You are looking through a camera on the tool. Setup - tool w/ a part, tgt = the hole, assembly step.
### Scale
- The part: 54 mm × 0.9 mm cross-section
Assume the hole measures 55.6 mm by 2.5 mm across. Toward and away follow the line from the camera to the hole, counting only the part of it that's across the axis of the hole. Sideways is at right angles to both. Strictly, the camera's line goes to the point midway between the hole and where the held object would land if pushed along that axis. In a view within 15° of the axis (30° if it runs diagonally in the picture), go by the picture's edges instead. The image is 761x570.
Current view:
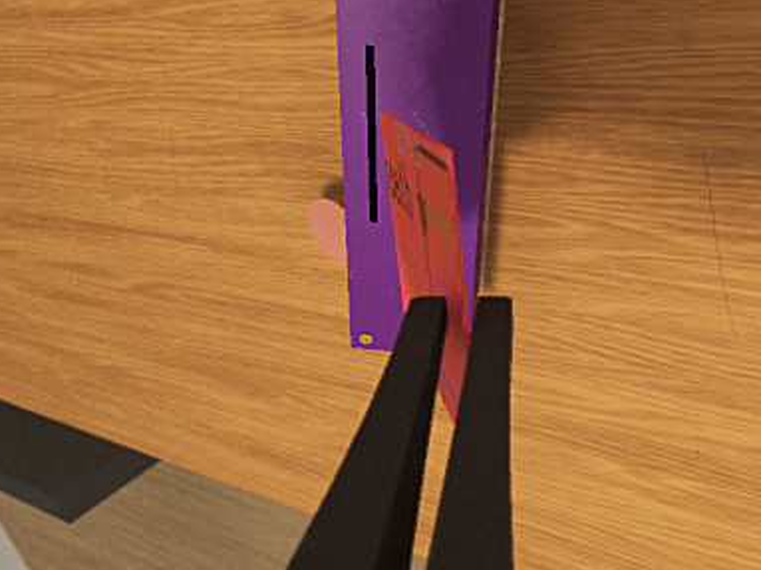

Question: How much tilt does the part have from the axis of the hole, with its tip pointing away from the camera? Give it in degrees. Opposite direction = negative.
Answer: +26
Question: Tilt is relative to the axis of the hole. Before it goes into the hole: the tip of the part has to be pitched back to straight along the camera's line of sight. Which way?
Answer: Toward the lens
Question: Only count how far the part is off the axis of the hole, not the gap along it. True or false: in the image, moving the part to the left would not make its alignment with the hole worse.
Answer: True
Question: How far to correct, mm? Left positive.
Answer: 12.8 mm
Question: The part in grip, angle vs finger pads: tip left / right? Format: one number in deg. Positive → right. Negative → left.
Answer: -19
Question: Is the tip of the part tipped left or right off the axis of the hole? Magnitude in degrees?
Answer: Left, 9°
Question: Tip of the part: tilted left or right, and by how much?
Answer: Left by 9°
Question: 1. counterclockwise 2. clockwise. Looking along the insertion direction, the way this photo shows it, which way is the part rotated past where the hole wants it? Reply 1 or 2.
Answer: 1
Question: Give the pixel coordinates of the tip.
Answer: x=394, y=221
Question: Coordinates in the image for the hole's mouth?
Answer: x=371, y=139
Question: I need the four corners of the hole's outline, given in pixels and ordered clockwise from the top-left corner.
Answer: x=365, y=44, x=374, y=45, x=377, y=222, x=369, y=221
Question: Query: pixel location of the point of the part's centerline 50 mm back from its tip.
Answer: x=428, y=269
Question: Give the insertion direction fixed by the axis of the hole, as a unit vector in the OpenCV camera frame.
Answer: [0.00, -0.61, 0.79]
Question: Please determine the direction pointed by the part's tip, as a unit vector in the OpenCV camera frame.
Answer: [-0.32, -0.29, 0.90]
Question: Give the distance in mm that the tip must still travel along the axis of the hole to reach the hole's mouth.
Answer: 43.3 mm
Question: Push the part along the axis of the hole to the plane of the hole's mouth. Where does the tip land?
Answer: x=419, y=143
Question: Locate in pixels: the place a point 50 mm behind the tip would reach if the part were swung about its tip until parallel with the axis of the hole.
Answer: x=352, y=351
